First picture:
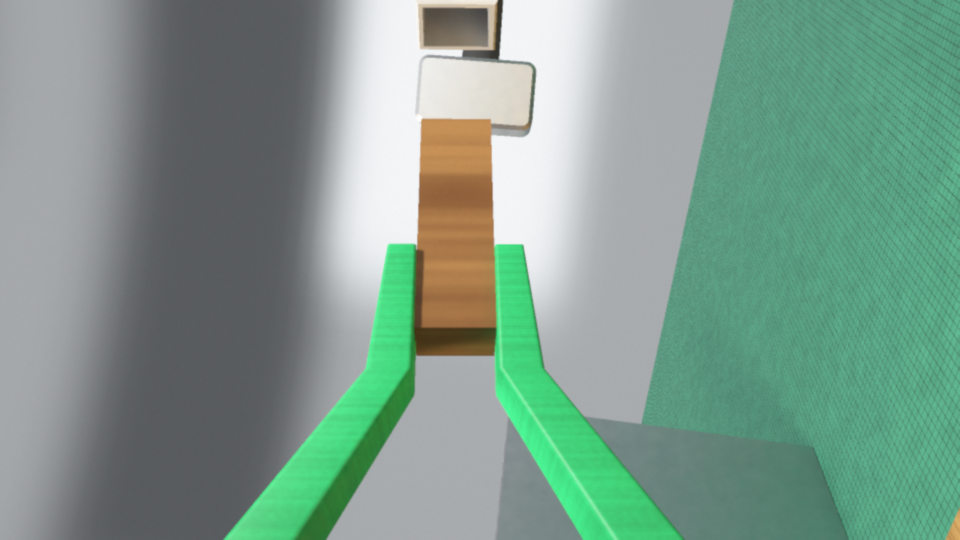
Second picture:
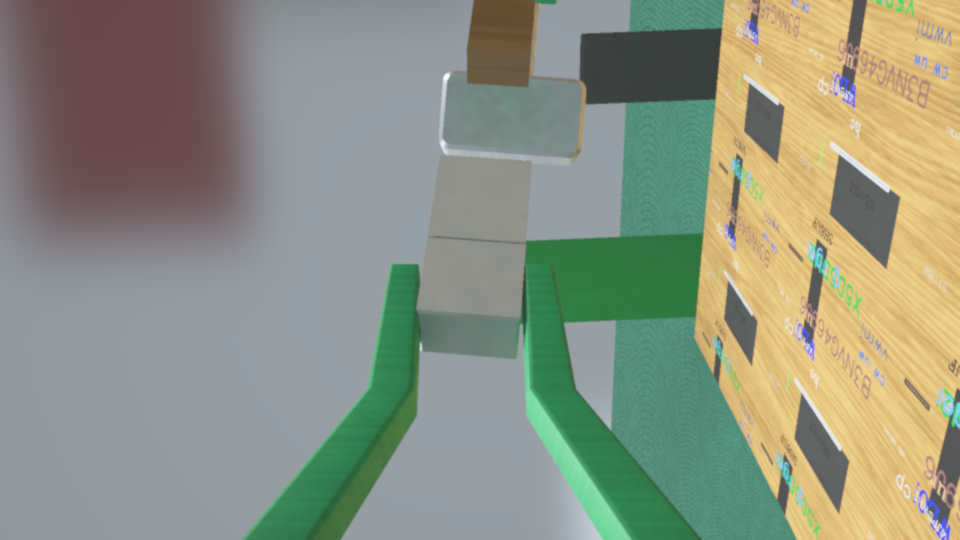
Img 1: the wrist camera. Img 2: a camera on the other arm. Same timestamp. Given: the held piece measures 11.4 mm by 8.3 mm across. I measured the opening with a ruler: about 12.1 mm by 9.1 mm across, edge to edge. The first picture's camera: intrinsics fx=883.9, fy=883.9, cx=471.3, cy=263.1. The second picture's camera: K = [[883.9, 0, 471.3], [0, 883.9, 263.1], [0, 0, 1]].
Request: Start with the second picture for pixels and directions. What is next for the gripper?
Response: It's lined up and straight, so push it straight in.
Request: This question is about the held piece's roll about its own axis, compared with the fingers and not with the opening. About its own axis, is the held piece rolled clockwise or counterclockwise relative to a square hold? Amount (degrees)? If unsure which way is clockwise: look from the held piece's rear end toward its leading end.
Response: 0°
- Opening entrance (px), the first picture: (456, 27)
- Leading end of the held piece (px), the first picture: (456, 136)
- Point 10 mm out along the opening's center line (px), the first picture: (456, 66)
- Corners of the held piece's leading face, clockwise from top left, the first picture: (421, 118), (491, 118), (489, 152), (422, 152)
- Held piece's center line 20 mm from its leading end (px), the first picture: (455, 233)
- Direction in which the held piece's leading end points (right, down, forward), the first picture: [-0.01, -0.83, 0.56]
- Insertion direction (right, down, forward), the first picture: [-0.01, -0.83, 0.56]
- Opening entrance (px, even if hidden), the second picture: (485, 179)
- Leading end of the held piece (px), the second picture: (498, 68)
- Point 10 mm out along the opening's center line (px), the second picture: (490, 134)
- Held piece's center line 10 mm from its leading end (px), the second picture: (502, 31)
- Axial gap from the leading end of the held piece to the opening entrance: 26.4 mm
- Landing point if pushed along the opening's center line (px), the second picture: (485, 179)
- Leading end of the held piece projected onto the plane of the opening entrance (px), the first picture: (456, 27)
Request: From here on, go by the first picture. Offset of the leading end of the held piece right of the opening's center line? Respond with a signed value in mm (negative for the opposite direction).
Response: 0.0
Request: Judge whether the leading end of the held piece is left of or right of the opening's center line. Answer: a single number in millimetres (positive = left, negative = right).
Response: 0.0
